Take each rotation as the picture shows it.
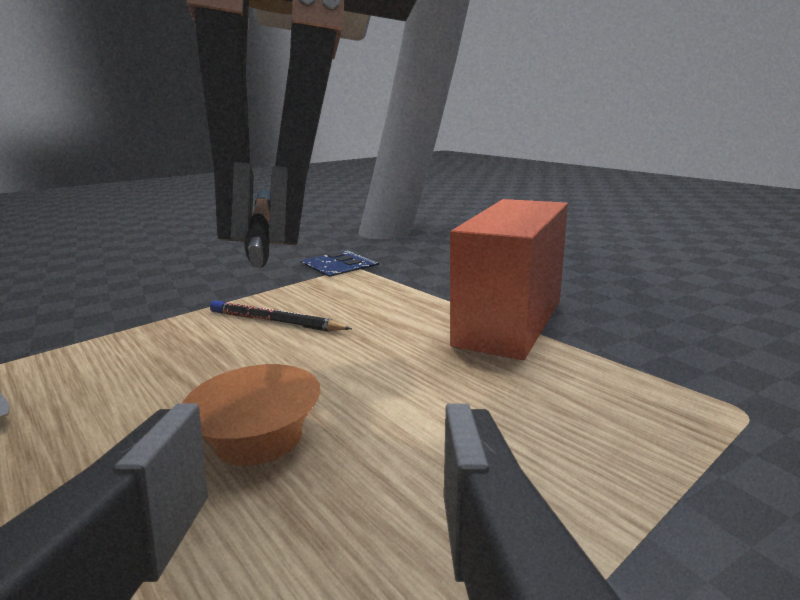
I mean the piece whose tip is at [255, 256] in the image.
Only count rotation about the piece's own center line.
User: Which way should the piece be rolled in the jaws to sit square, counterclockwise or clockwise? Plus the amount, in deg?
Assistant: clockwise, 9 degrees
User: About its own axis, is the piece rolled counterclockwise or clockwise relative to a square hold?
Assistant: counterclockwise
